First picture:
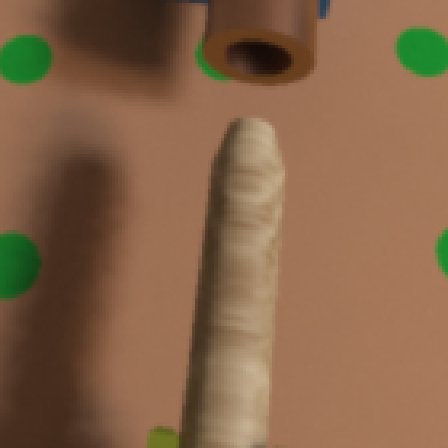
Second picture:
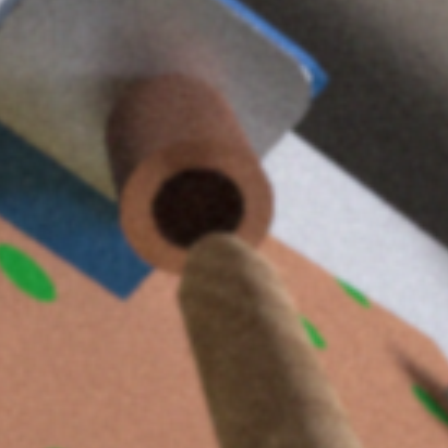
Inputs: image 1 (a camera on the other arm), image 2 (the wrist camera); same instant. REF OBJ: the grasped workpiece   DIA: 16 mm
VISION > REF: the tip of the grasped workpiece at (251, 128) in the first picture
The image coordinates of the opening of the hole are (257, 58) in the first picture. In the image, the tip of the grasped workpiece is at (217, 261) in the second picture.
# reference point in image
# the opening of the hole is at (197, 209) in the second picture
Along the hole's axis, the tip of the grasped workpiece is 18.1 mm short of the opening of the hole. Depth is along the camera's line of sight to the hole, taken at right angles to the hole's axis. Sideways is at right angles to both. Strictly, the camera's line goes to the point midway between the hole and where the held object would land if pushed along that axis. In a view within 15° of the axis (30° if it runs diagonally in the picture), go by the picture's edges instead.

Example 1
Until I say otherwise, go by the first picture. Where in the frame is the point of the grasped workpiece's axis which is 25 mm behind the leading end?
(241, 239)
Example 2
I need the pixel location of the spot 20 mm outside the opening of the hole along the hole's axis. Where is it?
(250, 136)
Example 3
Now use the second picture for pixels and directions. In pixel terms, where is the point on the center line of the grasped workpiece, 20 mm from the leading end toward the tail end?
(244, 332)
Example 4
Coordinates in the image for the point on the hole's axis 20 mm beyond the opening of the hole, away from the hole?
(219, 267)
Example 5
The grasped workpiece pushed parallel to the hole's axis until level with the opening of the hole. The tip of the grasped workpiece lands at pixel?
(198, 209)
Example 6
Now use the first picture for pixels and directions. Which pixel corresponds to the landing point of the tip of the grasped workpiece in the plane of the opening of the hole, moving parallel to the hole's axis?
(258, 58)
